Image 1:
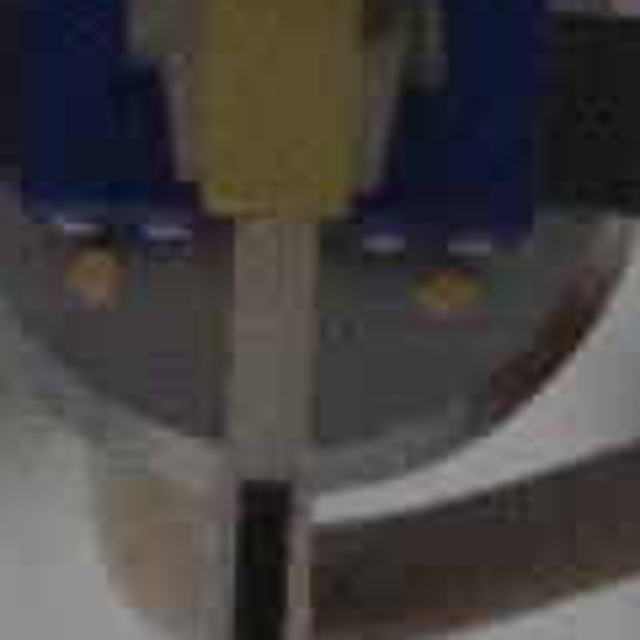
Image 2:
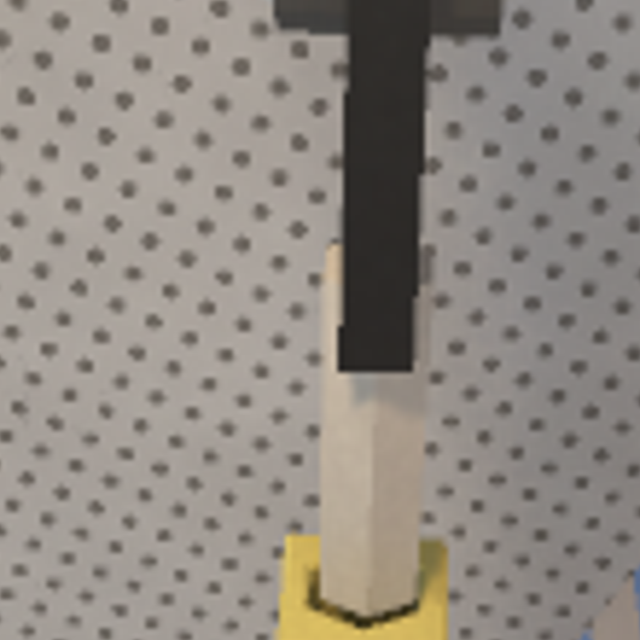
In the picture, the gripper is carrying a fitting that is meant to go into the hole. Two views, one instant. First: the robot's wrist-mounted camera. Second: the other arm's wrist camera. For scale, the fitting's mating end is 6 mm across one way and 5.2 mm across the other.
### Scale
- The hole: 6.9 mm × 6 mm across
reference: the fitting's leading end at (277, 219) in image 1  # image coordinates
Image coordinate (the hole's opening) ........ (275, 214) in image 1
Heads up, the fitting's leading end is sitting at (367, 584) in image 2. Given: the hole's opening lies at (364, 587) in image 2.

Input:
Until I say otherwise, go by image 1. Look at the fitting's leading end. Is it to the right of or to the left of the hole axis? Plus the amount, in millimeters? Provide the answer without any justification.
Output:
0 mm

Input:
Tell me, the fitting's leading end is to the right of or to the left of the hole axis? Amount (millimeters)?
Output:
0 mm

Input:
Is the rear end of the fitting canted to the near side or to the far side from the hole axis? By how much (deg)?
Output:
0°

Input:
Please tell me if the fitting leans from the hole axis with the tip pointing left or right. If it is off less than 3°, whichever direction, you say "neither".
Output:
neither
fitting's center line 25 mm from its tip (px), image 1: (260, 602)
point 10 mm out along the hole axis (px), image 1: (267, 373)
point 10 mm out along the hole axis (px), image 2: (369, 431)
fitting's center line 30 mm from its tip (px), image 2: (387, 44)
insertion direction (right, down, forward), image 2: [-0.02, 0.74, 0.68]
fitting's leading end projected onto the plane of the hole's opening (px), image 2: (367, 589)
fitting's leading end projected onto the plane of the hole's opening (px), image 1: (278, 214)

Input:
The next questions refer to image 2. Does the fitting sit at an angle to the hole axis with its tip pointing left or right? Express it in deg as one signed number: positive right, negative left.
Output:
0
